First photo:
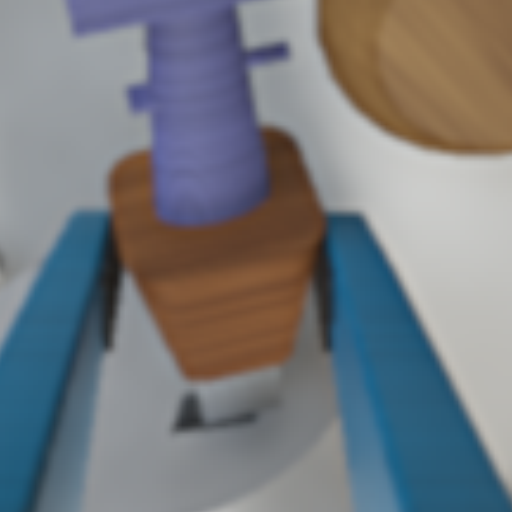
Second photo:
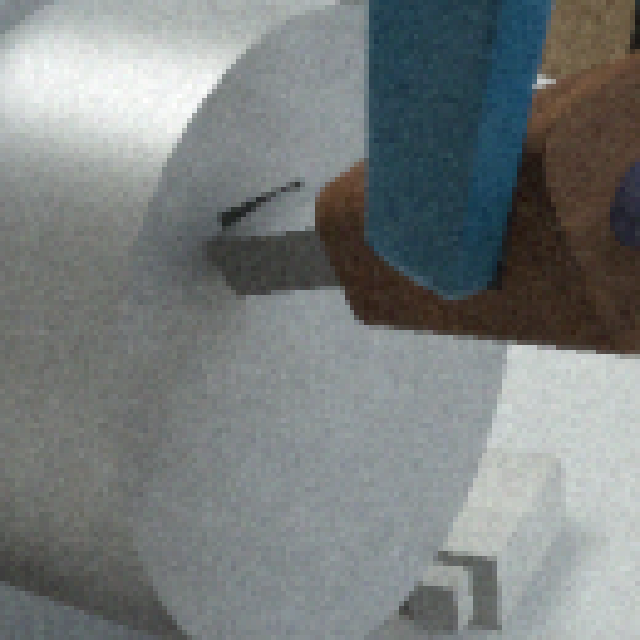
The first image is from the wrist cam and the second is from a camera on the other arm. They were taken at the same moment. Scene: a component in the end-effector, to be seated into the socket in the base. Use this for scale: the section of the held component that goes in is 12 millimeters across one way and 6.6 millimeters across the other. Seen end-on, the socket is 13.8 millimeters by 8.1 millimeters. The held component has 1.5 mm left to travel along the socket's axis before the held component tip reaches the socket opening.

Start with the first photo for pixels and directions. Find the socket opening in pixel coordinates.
(215, 408)
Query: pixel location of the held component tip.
(237, 397)
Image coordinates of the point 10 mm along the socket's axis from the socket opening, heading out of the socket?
(202, 363)
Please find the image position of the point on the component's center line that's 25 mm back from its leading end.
(227, 311)
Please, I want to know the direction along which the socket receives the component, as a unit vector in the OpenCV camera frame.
[0.19, 0.78, 0.60]
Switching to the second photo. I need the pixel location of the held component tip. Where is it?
(251, 247)
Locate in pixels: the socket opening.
(263, 234)
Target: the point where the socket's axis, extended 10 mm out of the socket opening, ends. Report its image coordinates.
(342, 247)
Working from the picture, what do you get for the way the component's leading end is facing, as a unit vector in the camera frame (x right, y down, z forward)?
[-0.63, 0.20, 0.75]
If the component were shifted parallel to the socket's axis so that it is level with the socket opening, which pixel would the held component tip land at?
(240, 245)
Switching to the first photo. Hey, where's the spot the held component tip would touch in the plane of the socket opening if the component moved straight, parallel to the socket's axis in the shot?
(239, 404)
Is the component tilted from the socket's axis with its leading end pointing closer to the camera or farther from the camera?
Farther
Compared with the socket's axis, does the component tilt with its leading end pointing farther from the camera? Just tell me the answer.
Yes
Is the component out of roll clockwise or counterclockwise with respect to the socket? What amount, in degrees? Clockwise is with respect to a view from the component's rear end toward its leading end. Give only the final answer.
11.1 deg counterclockwise
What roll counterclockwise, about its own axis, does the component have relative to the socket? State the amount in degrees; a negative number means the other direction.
11.1
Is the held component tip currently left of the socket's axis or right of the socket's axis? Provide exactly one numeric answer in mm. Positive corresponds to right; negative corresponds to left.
3.7
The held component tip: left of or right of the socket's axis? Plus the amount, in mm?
3.7 mm right
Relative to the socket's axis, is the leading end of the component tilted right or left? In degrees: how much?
3.7 deg left
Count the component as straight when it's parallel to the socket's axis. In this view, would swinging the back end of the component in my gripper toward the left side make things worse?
No
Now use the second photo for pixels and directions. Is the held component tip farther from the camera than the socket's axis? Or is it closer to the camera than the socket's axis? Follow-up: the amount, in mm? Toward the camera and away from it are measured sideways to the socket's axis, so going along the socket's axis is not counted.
3.5 mm closer
